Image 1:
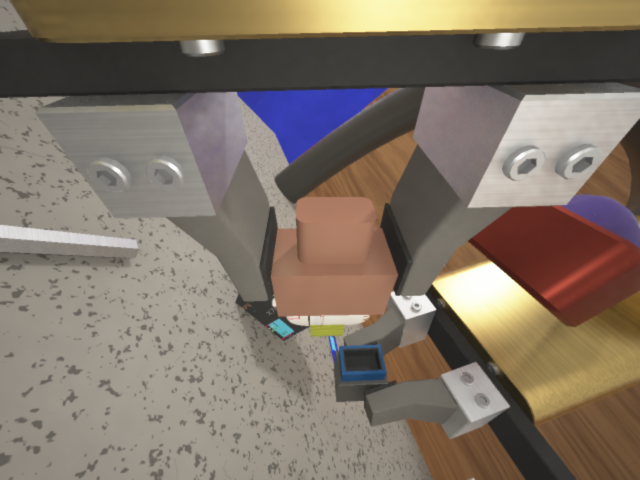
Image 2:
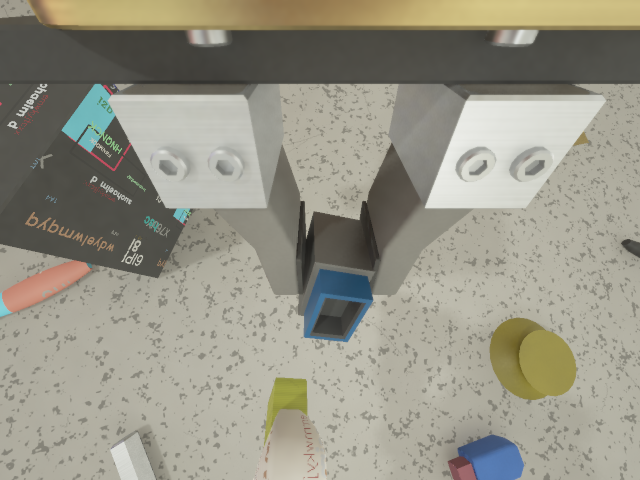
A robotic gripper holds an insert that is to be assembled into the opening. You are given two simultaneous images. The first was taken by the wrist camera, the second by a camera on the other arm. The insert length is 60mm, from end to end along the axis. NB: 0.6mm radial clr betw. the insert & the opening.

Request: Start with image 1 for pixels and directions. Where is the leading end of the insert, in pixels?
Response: [326, 328]

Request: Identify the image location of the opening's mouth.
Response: [362, 359]

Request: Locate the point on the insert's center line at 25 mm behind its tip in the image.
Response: [328, 292]

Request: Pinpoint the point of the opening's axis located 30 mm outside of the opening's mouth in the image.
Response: [371, 321]

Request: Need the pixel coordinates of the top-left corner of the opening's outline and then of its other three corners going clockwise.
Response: [343, 350], [377, 348], [381, 368], [346, 370]

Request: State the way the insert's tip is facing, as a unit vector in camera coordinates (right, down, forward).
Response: [-0.01, 0.72, 0.69]

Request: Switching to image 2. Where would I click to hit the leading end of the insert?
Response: [286, 389]

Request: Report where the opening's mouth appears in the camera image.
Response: [335, 320]

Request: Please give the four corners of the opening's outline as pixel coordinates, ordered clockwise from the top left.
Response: [327, 299], [362, 304], [343, 337], [312, 334]

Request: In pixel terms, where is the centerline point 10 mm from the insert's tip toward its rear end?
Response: [284, 442]

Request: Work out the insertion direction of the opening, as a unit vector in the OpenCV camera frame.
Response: [-0.02, -0.65, 0.76]

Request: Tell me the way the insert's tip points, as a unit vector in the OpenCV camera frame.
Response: [-0.05, -0.63, 0.78]

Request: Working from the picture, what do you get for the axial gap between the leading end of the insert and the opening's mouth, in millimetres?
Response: 11

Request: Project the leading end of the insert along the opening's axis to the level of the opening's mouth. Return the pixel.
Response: [289, 347]

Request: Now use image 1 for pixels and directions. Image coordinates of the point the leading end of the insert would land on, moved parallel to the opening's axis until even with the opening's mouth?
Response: [325, 340]

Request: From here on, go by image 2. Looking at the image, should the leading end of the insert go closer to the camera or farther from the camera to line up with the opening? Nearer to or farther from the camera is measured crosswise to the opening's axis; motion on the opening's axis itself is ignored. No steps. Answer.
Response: closer

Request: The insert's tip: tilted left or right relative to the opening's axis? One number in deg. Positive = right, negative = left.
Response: -1.4

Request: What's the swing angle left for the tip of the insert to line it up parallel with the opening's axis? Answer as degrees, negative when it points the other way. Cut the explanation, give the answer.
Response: -1.4

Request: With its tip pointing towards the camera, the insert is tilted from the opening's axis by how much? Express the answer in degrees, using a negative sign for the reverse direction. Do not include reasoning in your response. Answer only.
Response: -1.5
